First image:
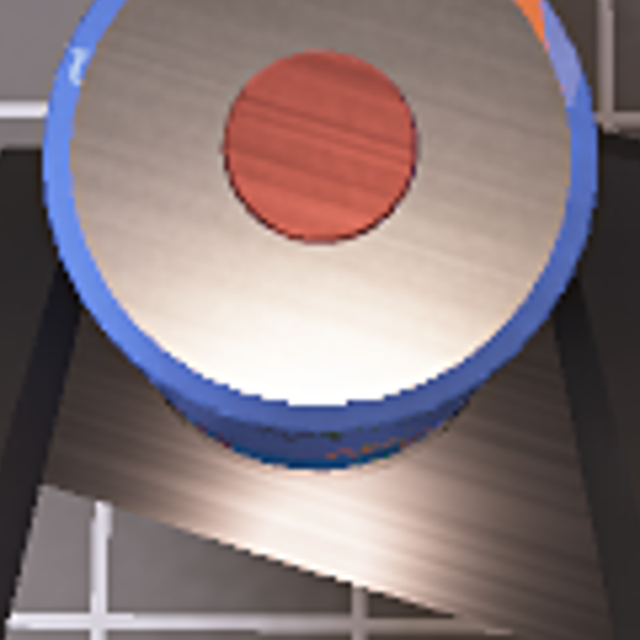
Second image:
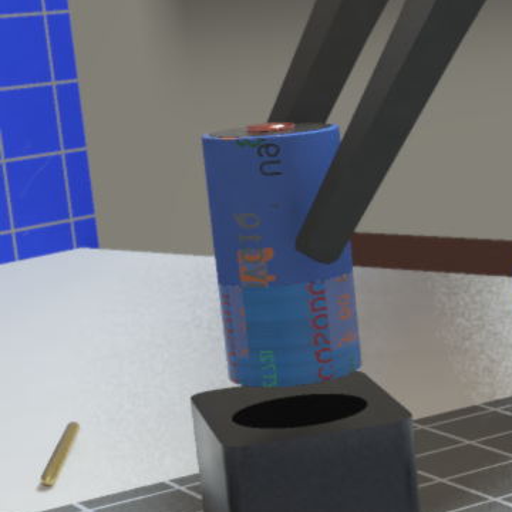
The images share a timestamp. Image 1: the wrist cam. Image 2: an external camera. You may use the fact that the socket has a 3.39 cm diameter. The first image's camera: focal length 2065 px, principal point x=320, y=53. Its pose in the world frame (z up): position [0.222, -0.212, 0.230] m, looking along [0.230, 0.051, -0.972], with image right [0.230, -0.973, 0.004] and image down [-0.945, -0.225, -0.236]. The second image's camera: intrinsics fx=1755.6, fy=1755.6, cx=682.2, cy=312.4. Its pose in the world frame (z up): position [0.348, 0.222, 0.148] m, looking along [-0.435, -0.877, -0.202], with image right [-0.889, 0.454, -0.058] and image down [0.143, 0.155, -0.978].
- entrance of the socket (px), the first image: x=317, y=295
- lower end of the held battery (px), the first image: x=317, y=280
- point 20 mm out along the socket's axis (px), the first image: x=318, y=266
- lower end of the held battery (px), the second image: x=295, y=371
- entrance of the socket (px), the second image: x=300, y=410
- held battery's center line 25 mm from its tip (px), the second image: x=285, y=274
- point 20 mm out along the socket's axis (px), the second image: x=292, y=333
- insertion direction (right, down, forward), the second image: [0.06, 0.98, 0.20]
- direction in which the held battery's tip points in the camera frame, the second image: [0.06, 0.98, 0.20]
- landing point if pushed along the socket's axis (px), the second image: x=299, y=410
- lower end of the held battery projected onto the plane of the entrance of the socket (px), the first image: x=316, y=294
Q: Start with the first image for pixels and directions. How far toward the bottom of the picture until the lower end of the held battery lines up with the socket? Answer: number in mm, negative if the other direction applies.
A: 0.1
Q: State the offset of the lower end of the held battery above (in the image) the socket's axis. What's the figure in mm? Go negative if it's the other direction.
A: 0.1
